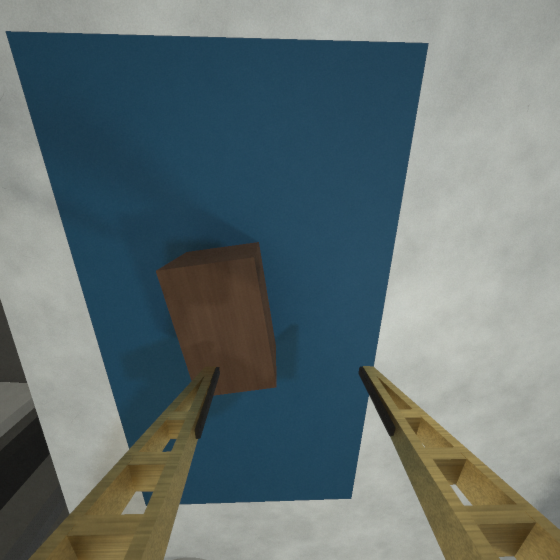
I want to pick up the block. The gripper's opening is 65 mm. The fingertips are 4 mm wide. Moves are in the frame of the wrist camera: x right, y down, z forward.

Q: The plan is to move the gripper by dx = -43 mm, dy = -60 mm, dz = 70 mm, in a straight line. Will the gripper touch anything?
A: Yes.
